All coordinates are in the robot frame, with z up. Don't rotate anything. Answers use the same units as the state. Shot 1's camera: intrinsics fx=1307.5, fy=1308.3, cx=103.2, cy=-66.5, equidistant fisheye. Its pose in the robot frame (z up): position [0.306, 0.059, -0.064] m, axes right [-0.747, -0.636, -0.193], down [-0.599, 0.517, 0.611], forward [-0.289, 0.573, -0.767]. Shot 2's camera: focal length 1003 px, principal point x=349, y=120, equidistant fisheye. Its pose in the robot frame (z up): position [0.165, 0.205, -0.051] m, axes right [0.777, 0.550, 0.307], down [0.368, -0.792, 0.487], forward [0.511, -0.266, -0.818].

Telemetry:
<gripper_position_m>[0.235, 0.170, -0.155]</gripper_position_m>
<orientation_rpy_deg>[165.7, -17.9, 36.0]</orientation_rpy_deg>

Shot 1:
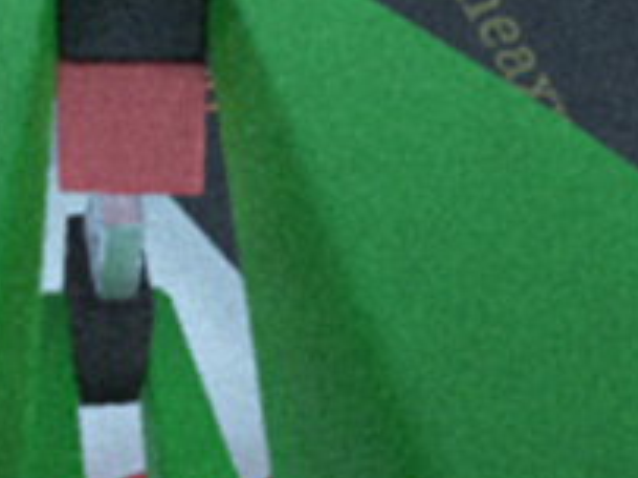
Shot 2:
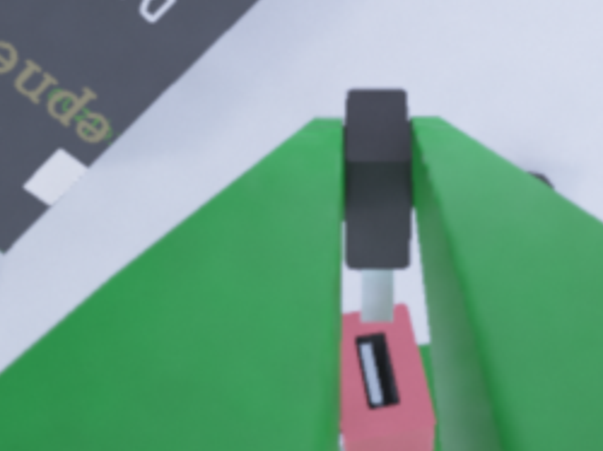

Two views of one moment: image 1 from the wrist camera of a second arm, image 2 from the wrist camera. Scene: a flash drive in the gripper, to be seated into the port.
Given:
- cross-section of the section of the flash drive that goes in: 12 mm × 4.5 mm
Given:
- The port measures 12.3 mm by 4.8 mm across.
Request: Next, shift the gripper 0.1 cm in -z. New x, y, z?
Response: [0.235, 0.170, -0.156]
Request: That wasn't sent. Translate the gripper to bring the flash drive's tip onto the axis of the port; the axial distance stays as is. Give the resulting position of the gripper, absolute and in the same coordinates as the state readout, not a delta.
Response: [0.235, 0.166, -0.148]
